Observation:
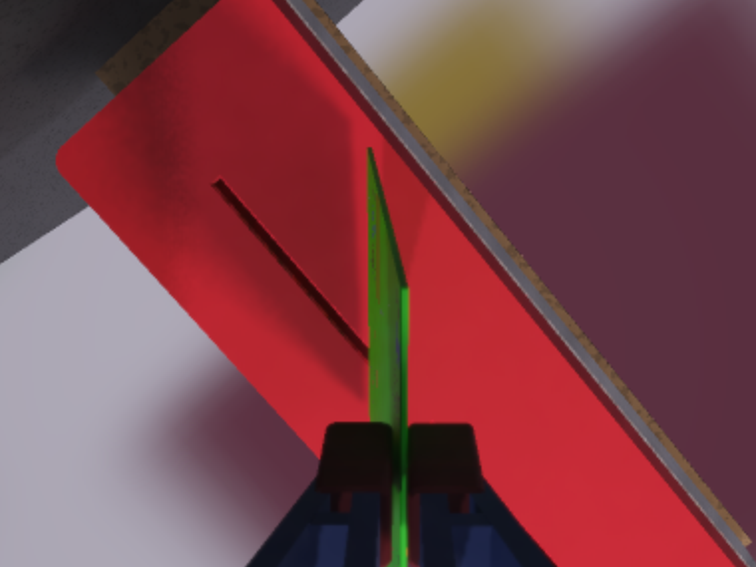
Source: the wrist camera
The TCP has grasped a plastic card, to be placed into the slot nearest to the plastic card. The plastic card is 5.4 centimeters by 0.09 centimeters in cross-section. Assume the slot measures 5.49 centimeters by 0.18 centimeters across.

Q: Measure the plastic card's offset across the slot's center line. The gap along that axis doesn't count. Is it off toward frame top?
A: Yes
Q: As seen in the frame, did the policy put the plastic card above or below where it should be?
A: Above
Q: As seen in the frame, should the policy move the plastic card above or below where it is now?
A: Below
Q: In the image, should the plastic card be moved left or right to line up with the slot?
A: Left
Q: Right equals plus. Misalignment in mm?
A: 12 mm
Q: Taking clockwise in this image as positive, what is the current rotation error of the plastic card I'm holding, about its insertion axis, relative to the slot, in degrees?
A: +39°
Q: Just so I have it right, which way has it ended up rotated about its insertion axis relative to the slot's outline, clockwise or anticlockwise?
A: Clockwise
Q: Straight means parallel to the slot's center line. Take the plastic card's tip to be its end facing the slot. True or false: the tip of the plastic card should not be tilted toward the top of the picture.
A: True
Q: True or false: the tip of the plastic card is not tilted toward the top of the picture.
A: False
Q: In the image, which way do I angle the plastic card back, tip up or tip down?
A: Tip down
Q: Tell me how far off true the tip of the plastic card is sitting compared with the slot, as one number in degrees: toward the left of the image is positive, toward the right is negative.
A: 4°
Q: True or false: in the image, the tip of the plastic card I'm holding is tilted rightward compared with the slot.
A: False
